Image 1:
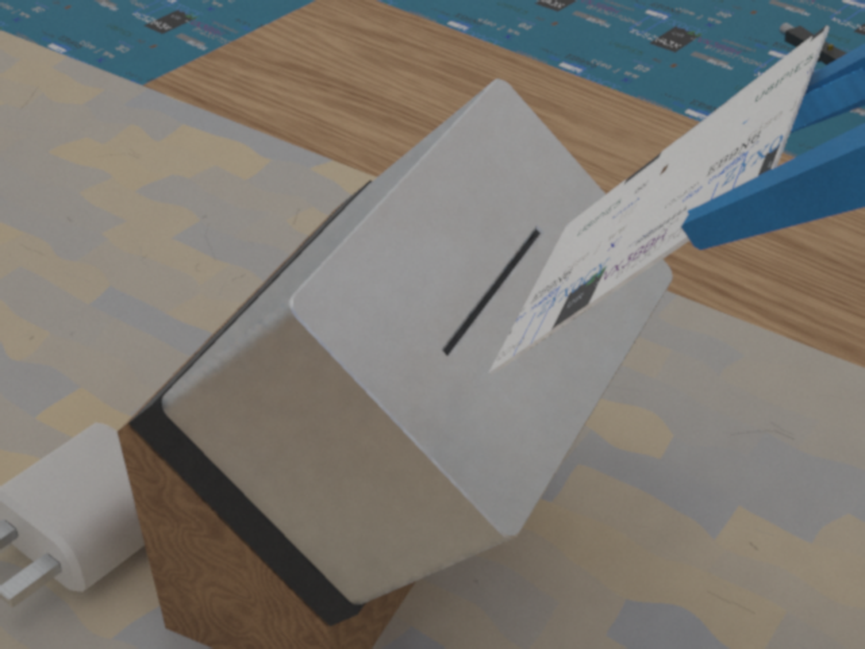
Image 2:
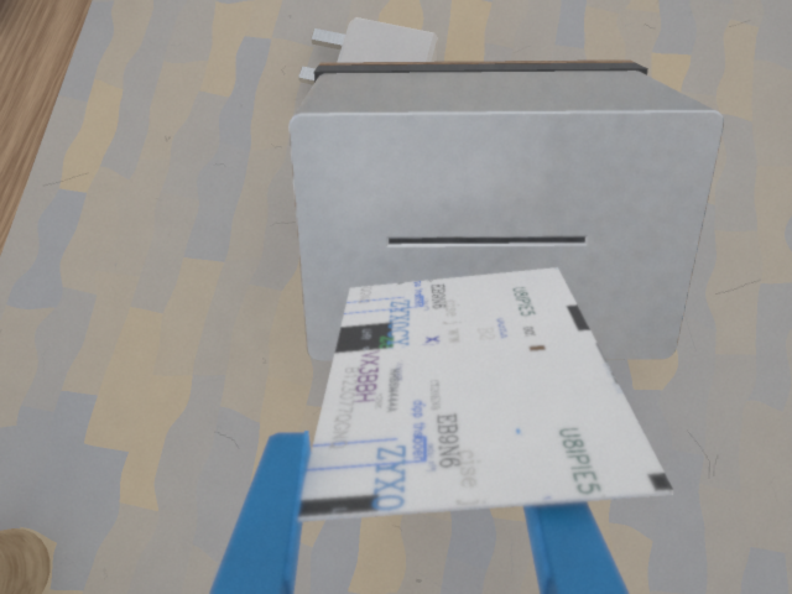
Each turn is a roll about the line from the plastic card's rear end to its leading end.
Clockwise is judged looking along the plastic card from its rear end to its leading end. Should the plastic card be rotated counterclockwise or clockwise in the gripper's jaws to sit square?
clockwise

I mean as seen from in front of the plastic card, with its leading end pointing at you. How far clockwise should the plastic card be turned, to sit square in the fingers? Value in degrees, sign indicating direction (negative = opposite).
-7

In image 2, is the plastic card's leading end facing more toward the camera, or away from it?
away

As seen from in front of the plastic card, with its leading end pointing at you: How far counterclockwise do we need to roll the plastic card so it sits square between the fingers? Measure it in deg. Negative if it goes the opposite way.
7

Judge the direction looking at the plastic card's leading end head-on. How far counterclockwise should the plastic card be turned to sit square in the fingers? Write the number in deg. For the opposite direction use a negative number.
7
